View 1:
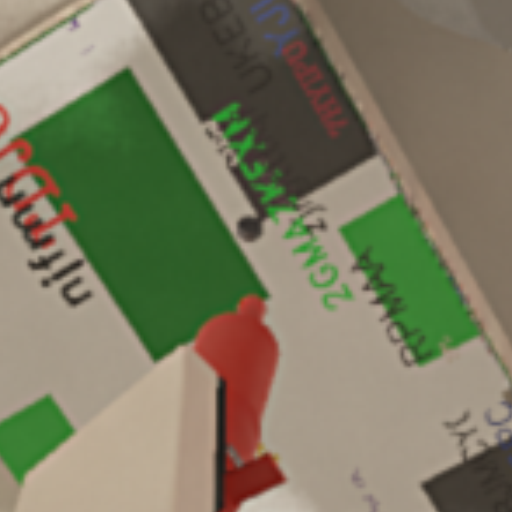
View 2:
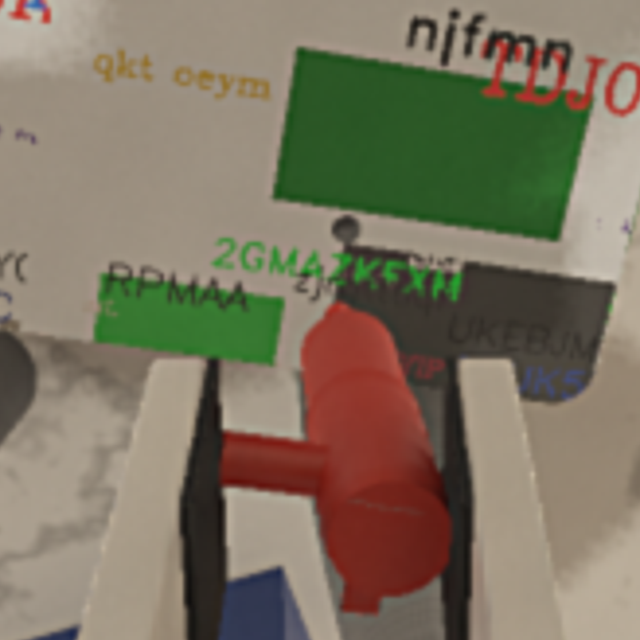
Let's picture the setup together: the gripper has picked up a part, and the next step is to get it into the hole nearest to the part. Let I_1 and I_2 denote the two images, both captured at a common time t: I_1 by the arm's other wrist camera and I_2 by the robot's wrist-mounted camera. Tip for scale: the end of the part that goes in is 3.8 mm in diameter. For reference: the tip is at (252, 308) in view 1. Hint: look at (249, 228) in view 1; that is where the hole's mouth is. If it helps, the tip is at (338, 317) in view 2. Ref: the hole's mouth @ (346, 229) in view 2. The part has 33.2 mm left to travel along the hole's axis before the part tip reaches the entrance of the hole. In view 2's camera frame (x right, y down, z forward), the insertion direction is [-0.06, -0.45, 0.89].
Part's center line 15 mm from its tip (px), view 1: (237, 350)
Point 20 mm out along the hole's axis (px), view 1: (246, 262)
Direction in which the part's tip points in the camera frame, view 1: [0.14, -0.46, 0.88]
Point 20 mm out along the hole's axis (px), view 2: (355, 283)
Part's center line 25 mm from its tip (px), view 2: (353, 381)
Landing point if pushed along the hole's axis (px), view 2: (325, 223)
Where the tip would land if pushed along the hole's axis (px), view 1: (257, 246)

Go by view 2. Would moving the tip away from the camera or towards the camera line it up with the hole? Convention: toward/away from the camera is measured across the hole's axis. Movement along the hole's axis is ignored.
Away

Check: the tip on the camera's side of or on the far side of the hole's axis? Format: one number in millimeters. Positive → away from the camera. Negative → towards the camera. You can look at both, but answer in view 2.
-1.3

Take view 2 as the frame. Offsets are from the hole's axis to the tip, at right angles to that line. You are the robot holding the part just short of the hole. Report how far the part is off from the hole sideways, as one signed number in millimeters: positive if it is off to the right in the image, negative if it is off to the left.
-2.8 mm

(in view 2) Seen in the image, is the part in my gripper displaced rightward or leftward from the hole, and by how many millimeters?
Leftward, 2.8 mm

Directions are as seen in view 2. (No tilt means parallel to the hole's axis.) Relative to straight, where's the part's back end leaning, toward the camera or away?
It's leaning toward the camera.

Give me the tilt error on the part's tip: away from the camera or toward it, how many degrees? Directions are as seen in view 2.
Away from the camera, 7°
